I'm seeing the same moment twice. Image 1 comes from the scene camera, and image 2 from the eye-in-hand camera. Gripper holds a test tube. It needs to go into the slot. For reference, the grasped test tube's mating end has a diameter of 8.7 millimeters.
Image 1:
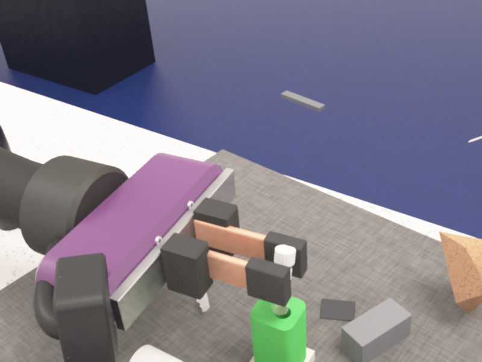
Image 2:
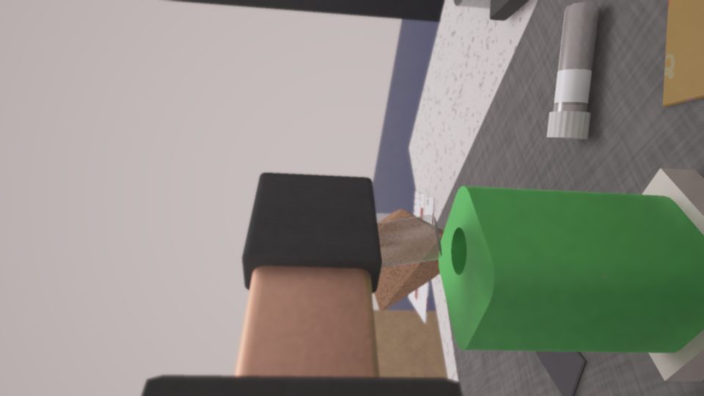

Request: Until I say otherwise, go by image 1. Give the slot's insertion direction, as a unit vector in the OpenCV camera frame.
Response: [0.07, 0.82, 0.57]
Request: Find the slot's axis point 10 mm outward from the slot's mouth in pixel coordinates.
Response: (282, 299)
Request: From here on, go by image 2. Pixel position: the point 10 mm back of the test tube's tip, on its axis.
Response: (386, 244)
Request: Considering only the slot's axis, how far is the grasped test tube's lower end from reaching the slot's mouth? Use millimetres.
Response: 5.0 mm
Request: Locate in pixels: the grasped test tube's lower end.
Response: (437, 236)
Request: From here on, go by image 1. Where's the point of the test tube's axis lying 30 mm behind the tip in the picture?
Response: (284, 261)
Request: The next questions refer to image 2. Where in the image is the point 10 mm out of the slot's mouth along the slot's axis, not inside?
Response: (409, 249)
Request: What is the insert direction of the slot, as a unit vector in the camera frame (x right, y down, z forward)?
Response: [1.00, 0.04, 0.08]
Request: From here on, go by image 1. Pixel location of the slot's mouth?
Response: (282, 312)
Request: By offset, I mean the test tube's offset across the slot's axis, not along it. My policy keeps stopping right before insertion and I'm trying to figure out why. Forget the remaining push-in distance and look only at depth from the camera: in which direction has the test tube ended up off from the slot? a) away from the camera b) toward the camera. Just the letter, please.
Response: b
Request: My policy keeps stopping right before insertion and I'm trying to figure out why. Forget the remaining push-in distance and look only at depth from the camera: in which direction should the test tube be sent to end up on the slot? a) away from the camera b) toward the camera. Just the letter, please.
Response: a
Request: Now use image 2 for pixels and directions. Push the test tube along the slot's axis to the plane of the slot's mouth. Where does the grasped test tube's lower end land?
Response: (463, 237)
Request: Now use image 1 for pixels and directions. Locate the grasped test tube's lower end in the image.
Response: (279, 310)
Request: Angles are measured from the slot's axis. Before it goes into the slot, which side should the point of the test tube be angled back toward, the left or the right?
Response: It should be angled back toward the right.
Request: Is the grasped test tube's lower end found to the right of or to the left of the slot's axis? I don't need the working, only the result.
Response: Left
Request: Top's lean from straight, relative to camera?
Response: 14° away from the camera.
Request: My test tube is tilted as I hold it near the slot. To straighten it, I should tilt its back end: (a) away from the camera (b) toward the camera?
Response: b
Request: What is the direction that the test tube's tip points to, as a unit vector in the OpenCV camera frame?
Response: [-0.06, 0.93, 0.35]
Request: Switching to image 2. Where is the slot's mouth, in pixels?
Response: (458, 251)
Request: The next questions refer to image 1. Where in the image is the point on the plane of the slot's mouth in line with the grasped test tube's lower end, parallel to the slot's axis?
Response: (280, 317)
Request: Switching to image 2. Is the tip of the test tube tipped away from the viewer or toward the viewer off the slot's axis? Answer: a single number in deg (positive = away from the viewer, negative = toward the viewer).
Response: -11
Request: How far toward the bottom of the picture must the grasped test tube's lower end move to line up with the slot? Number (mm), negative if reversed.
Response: 2.8
